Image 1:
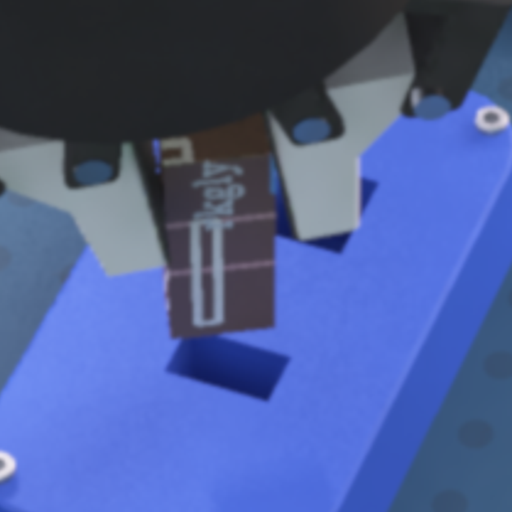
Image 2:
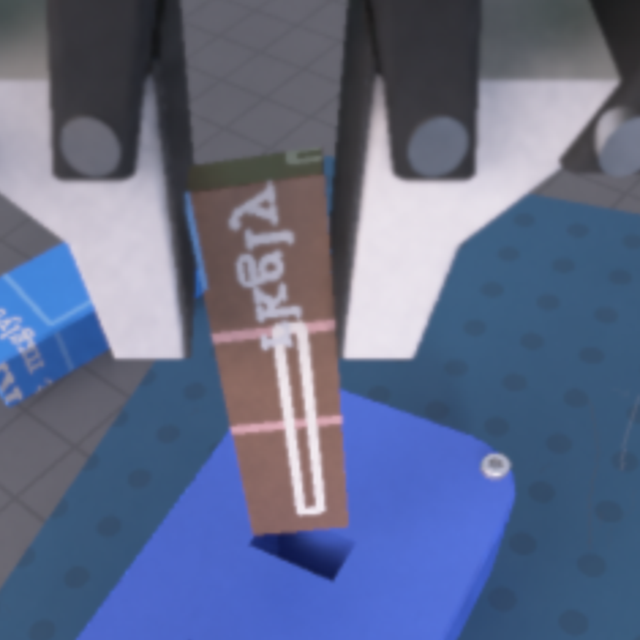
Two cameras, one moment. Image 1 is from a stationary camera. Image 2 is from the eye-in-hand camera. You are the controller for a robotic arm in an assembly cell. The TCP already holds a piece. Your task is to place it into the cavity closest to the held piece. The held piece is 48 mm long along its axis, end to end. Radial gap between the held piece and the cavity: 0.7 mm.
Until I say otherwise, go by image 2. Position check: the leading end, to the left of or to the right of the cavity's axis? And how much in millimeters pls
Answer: 0.1 mm right
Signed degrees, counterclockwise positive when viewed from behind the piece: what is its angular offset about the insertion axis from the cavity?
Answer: +30
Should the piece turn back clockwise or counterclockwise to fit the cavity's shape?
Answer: clockwise
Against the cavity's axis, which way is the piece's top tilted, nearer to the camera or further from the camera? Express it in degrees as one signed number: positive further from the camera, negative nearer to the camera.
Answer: 12
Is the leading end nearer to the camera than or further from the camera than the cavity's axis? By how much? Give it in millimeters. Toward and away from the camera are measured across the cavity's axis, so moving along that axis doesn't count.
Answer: 1.4 mm nearer
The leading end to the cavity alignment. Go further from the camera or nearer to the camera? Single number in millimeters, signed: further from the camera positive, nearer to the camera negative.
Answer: 1.4
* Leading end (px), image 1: (219,311)
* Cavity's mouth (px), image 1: (227,364)
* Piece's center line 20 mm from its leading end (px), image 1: (218,240)
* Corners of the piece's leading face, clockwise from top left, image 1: (164,294), (268,283), (275,328), (170,340)
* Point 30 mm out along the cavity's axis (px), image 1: (209,223)
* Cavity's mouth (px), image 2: (302,543)
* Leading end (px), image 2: (300,515)
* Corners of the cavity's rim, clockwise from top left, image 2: (273,507), (356,542), (332,582), (248,544)
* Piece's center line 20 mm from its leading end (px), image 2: (285,401)
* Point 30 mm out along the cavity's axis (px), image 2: (291,413)
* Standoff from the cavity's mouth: 9.8 mm
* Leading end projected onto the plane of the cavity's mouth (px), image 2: (303,550)
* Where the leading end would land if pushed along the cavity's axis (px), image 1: (225,356)
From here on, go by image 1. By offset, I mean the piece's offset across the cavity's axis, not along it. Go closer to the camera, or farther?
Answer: Closer.
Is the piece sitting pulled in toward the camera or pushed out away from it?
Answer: Pushed out away from the camera, 1.4 mm.
